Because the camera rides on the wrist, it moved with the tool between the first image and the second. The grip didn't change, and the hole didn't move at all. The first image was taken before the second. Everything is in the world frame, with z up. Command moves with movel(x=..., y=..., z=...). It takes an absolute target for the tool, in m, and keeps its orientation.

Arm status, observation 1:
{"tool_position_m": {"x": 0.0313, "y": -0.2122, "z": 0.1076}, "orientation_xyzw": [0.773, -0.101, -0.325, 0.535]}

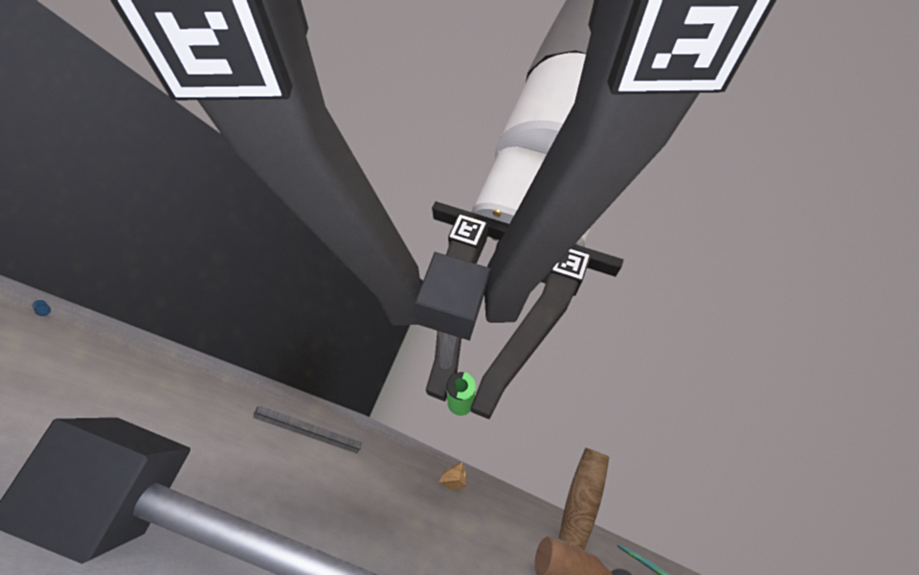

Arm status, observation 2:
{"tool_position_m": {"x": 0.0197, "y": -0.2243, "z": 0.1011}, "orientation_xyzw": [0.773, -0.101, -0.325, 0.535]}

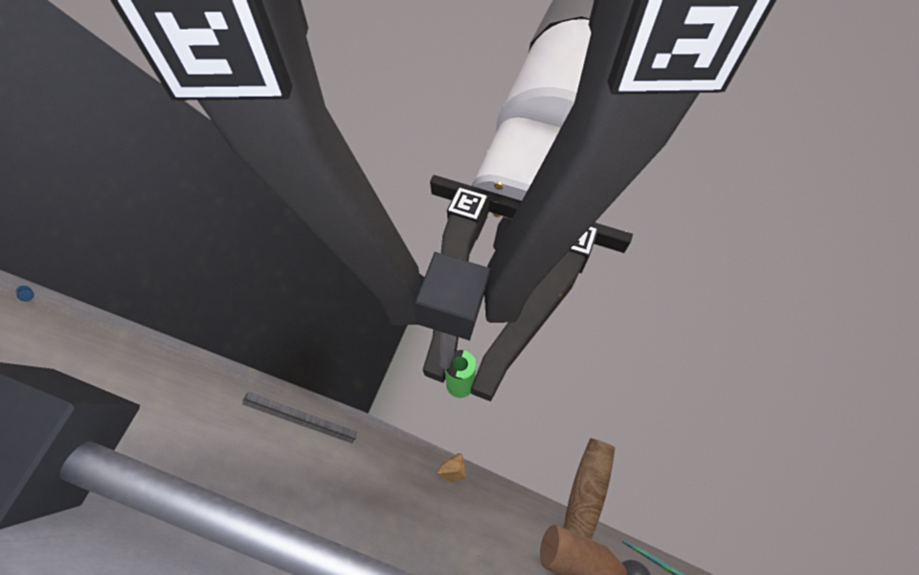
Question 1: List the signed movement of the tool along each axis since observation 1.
{"x": -0.0116, "y": -0.0121, "z": -0.0065}
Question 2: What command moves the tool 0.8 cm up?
movel(x=0.0197, y=-0.2243, z=0.1091)
